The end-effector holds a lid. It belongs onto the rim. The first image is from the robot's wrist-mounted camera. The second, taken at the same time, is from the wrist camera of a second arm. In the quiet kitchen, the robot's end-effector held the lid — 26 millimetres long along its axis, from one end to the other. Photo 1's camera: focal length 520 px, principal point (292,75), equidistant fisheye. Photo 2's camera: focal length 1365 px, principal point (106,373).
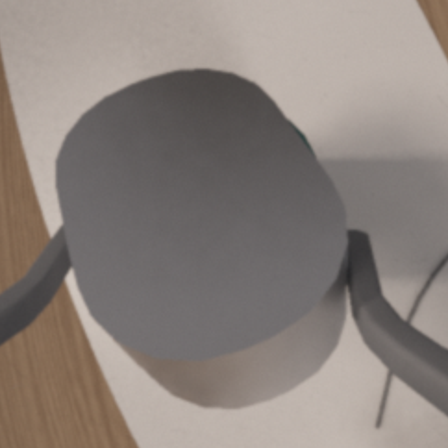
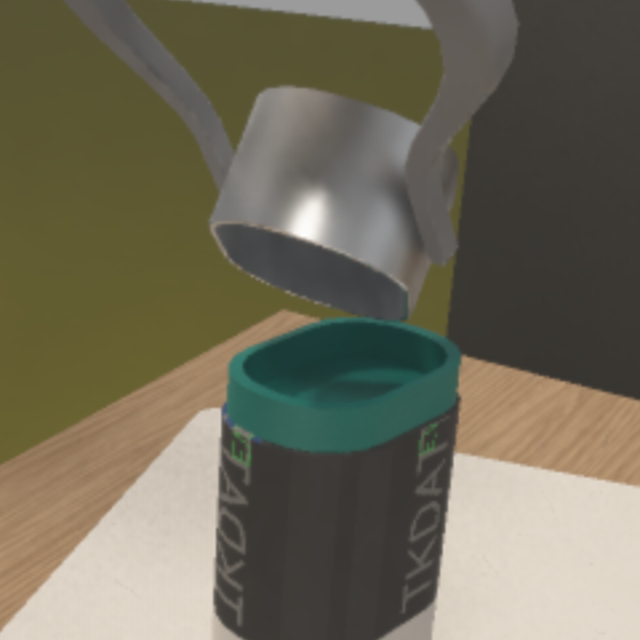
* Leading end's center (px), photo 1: (216,268)
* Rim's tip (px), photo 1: (240,217)
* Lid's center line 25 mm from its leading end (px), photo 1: (184,186)
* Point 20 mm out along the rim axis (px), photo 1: (230,217)
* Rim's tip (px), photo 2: (346,359)
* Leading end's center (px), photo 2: (311,274)
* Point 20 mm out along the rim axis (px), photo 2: (354,263)
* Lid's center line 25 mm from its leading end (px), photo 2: (357,152)
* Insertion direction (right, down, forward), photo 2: [-0.01, 0.92, 0.40]
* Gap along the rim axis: 19.3 mm
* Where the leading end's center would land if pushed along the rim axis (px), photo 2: (304,368)
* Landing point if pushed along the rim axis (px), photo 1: (228,260)

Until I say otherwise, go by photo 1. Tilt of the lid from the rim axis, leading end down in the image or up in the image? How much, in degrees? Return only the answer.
Down, 34°

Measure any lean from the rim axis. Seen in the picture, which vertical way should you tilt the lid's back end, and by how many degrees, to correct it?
Down, 34°

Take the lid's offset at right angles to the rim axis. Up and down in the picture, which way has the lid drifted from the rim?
Down

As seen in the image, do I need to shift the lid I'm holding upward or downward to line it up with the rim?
upward

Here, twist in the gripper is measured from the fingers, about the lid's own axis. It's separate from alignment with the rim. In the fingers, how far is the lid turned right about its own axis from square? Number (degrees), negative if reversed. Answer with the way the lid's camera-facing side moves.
+27

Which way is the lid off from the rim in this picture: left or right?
left

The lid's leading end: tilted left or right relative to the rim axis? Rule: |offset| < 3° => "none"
Right

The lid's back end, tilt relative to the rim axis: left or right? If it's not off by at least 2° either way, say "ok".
Left

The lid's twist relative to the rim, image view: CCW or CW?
CCW

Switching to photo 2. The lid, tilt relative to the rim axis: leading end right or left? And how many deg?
Left, 16°

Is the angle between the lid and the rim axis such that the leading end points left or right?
Left
